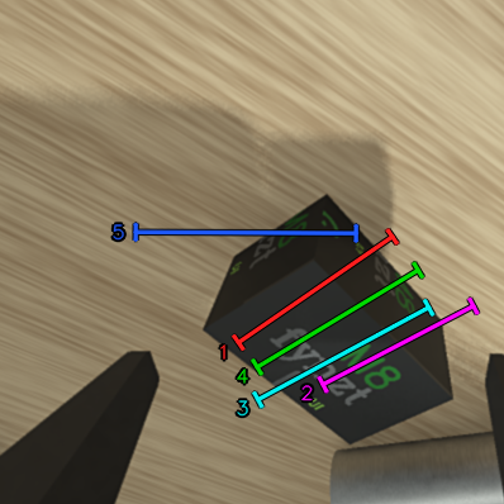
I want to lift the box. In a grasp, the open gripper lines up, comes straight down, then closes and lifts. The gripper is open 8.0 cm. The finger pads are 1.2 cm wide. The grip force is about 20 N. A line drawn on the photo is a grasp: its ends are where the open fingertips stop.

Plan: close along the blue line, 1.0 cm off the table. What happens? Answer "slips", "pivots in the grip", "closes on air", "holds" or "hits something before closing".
hits something before closing
